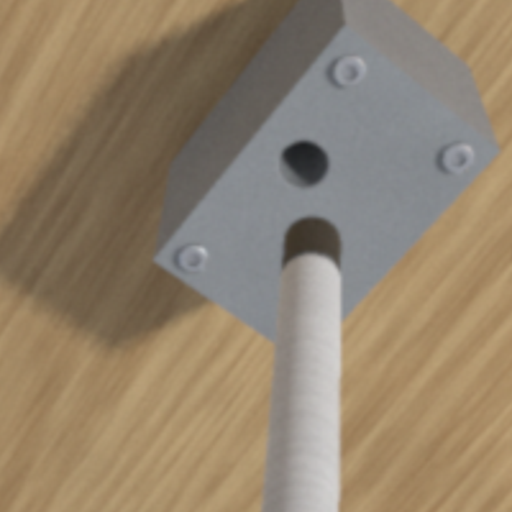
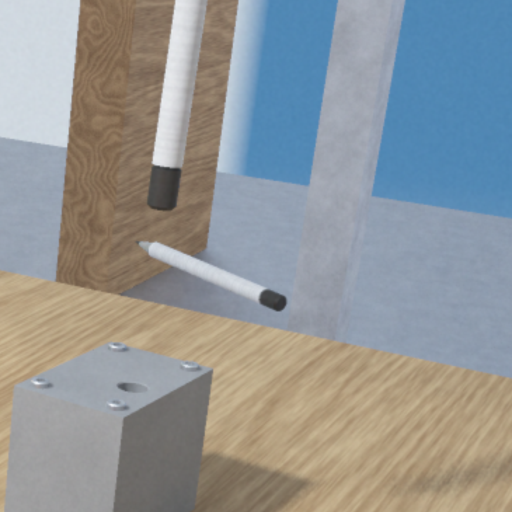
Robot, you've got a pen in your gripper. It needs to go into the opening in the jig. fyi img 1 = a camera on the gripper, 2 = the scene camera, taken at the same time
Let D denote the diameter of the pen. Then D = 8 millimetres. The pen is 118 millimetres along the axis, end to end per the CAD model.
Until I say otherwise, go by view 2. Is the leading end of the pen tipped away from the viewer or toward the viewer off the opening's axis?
toward
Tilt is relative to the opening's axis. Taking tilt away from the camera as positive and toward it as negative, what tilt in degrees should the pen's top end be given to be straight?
-4°
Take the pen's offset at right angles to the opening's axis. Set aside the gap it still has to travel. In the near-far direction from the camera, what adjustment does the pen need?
Move it farther from the camera.
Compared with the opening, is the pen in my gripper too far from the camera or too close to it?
It's too close to the camera.
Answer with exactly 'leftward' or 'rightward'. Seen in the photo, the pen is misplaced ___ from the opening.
rightward
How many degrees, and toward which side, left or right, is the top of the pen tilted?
2 degrees, right
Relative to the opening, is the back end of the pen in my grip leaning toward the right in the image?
Yes
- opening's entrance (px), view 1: (303, 165)
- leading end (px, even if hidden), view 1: (312, 238)
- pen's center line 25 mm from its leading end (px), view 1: (308, 334)
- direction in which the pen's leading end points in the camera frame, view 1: [0.04, -0.60, 0.80]
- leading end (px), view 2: (160, 208)
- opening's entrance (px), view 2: (133, 386)
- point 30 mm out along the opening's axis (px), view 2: (144, 288)
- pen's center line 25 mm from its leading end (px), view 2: (174, 115)
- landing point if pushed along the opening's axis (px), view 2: (138, 401)
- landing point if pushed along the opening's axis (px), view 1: (305, 101)
